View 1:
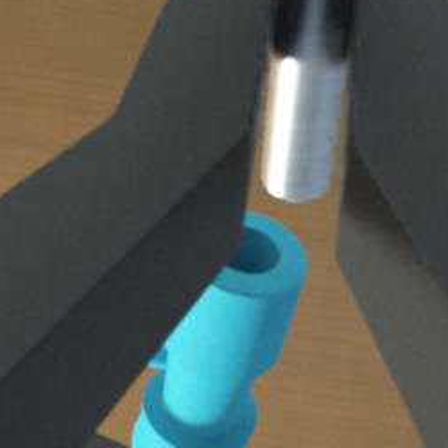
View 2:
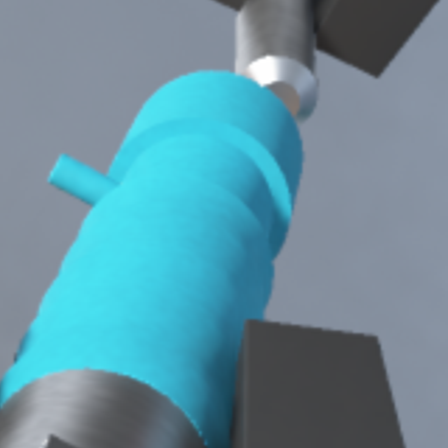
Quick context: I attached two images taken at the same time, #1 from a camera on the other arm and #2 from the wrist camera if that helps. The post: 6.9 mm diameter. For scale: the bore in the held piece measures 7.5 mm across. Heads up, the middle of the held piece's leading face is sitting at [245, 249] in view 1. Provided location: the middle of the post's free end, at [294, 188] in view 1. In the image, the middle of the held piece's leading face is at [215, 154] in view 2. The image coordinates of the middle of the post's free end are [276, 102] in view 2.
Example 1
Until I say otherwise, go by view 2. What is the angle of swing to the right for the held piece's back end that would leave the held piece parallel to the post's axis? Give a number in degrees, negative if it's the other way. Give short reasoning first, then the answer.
Leading end at [215, 154]
30 mm back along its center line: [156, 313]
If it were straight, that would be at [204, 372]
The difference has a component of 48.2 px to the left
At about 15.97 px/mm, that's 48.2 / 15.97 = 3.0 mm
Its back end leans asin(3.0 / 30) = 6° that way, so its leading end points to the right
So: 6

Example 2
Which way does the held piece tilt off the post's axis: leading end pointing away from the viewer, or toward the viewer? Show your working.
If it were straight, the held piece would be seen about 27° from end-on
It's seen about 20° from end-on
Its back end leans 27 - 20 = 7° toward the viewer, so its leading end points away from the viewer
So: Away

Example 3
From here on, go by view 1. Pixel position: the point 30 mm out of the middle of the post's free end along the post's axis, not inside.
[271, 397]

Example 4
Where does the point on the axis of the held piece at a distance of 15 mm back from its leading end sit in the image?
[215, 354]

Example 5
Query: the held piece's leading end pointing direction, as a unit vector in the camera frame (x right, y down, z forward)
[0.24, -0.88, -0.42]

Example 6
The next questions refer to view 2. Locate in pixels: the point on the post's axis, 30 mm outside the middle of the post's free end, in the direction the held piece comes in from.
[278, 293]

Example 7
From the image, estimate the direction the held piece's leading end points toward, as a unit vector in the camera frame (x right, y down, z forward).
[0.19, -0.44, 0.88]

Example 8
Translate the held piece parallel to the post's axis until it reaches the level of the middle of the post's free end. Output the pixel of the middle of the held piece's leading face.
[218, 98]

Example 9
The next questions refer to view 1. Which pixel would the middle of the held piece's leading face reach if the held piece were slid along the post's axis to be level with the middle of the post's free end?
[252, 172]

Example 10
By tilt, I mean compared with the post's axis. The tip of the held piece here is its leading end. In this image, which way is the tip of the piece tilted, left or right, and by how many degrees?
Right, 9 degrees

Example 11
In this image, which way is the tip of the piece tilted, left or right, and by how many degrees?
Right, 9 degrees

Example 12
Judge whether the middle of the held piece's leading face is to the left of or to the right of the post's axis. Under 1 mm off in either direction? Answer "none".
Left

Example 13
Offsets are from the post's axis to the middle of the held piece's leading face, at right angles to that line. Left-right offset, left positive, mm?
4.4 mm
